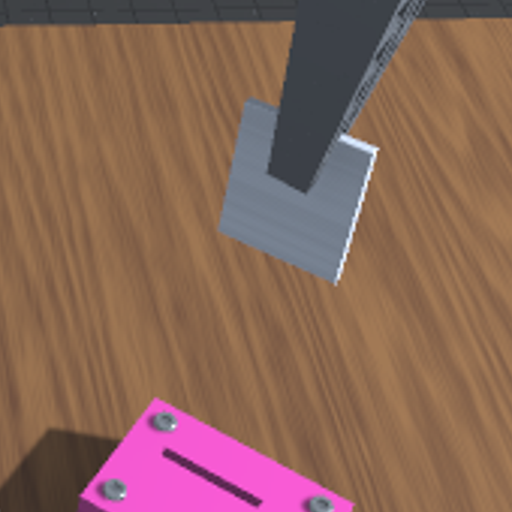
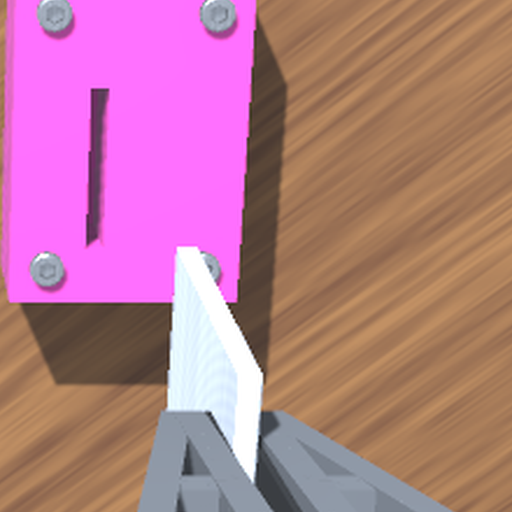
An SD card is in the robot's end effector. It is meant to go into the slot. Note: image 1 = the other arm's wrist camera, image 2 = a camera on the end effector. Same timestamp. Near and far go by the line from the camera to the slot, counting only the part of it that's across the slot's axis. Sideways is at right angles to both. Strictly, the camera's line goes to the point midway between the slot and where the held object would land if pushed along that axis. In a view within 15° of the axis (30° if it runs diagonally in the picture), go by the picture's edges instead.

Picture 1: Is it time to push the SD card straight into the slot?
Yes. It's lined up and straight, so guide it straight in.
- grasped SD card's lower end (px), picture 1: [277, 254]
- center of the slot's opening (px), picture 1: [210, 477]
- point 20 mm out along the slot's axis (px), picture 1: [227, 421]
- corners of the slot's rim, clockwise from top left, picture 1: [164, 446], [263, 500], [257, 508], [159, 454]
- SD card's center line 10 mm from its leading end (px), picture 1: [287, 216]
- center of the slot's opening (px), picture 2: [97, 169]
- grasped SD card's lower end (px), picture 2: [179, 353]
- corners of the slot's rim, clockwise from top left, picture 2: [91, 88], [109, 88], [102, 248], [85, 248]
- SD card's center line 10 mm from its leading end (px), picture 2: [196, 394]
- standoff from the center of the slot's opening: 71.3 mm
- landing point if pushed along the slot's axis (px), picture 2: [97, 170]
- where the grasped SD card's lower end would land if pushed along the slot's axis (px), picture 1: [209, 477]
